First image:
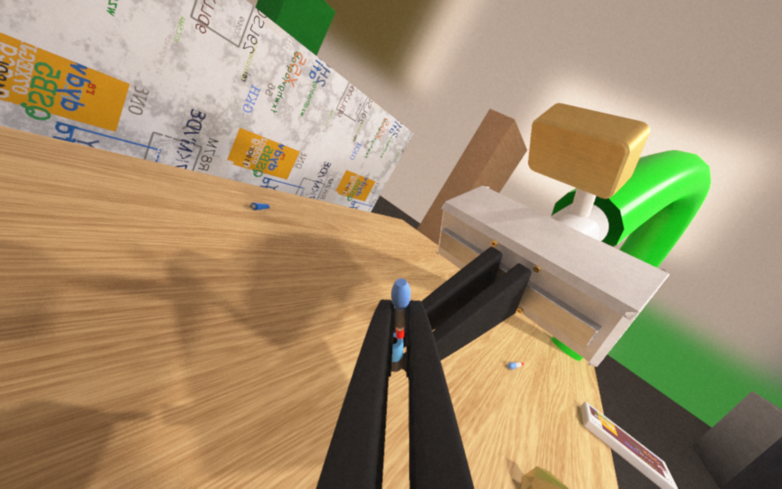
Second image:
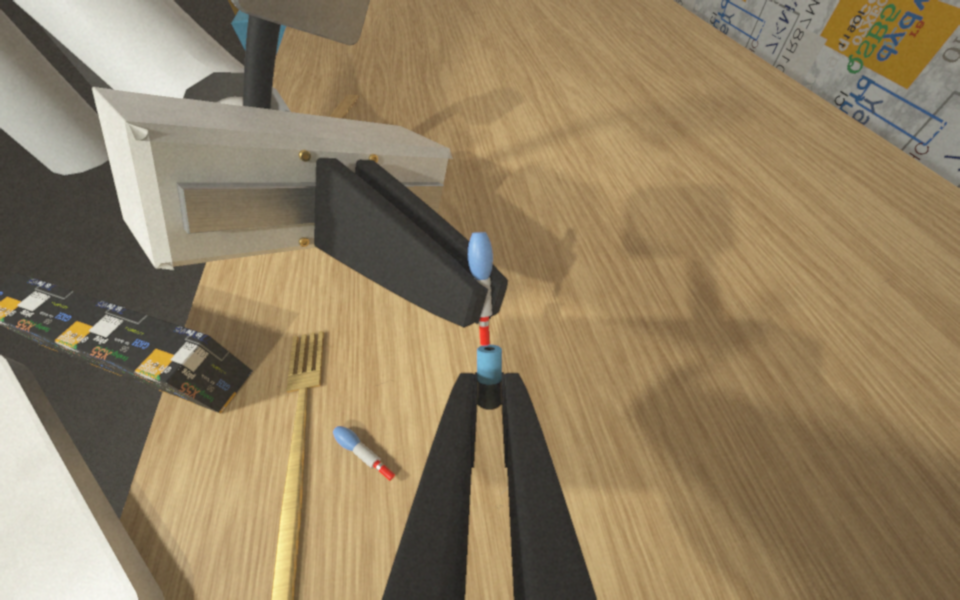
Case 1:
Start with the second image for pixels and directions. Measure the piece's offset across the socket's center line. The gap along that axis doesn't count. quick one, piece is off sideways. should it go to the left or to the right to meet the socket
to the right
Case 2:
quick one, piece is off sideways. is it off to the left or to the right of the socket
to the left
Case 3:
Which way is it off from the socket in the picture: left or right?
Left
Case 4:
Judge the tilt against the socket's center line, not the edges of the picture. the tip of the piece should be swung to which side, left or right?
left
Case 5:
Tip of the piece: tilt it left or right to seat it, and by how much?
Left by 3°
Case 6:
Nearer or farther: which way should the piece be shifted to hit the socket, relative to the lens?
Farther
